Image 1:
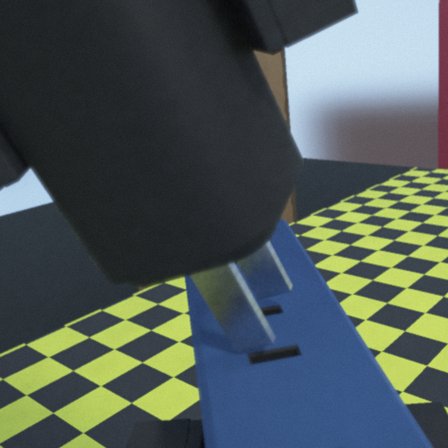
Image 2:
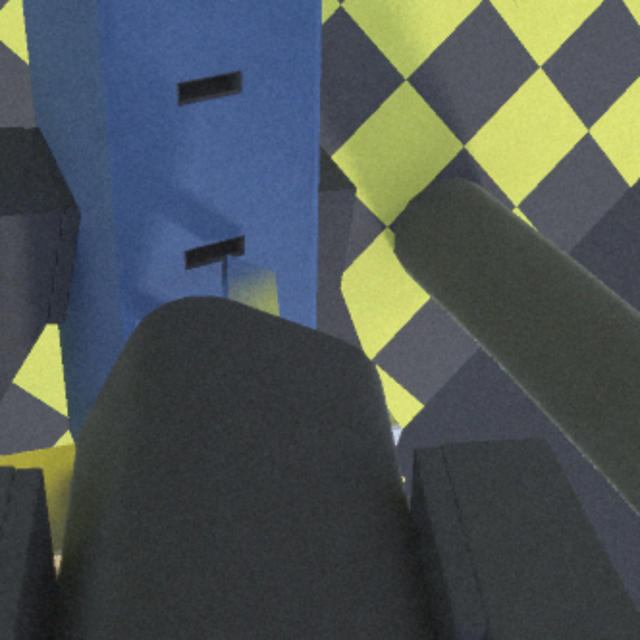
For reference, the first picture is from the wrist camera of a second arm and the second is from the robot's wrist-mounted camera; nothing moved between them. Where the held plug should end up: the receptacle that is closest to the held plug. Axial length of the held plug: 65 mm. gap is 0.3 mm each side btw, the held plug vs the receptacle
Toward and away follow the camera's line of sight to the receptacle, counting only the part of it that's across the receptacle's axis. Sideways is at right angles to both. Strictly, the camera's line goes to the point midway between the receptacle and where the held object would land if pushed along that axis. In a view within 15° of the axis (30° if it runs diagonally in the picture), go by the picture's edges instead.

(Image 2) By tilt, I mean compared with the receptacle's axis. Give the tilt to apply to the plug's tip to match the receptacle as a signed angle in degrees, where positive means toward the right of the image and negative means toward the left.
-18°
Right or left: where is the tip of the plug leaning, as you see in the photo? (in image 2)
right
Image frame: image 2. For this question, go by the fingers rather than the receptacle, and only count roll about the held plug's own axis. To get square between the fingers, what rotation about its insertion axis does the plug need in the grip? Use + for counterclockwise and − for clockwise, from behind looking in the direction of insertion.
27°
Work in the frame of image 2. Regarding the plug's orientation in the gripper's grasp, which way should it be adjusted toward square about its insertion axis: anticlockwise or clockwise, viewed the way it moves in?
Anticlockwise
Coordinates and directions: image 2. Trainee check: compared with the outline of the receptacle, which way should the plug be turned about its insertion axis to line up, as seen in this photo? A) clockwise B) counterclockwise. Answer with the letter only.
B
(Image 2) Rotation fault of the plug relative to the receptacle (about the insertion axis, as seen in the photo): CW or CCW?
CW
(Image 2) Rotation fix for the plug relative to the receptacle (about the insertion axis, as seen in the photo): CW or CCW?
CCW
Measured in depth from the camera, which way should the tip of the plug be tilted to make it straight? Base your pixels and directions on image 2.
Toward the camera
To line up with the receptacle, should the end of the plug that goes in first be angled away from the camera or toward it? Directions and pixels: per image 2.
toward
